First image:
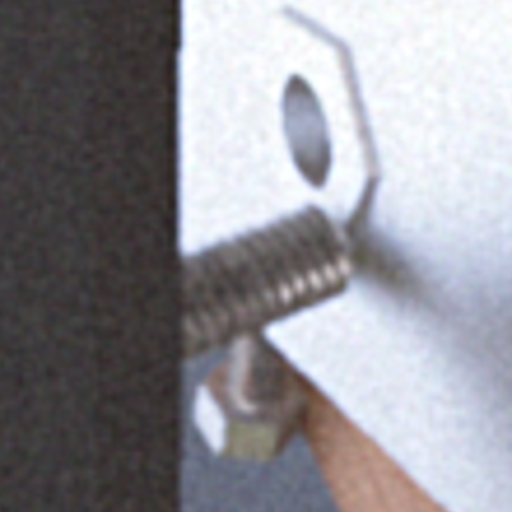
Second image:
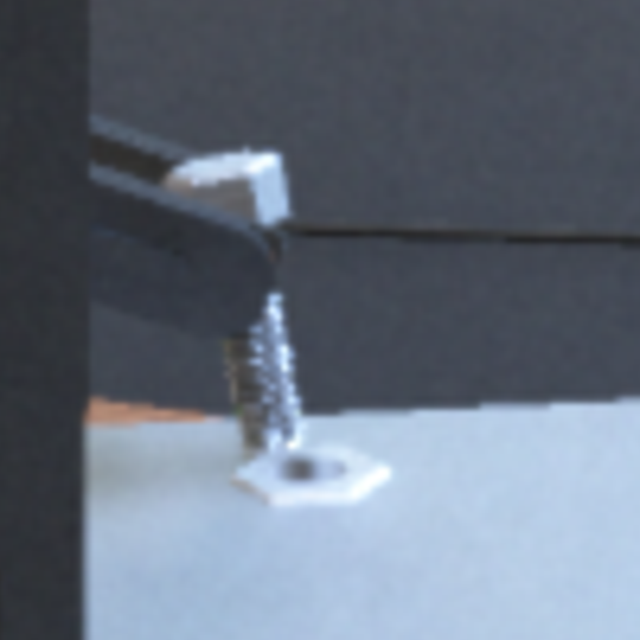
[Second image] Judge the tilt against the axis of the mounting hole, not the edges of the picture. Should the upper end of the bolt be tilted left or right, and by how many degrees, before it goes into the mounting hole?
Right, 8 degrees
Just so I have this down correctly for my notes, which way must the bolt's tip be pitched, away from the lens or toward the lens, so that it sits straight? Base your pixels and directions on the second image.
Away
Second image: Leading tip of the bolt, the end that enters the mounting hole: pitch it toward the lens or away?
Away
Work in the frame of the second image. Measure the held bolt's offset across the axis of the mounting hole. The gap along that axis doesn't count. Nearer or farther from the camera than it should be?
farther
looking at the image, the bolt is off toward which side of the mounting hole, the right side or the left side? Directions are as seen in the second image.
the left side
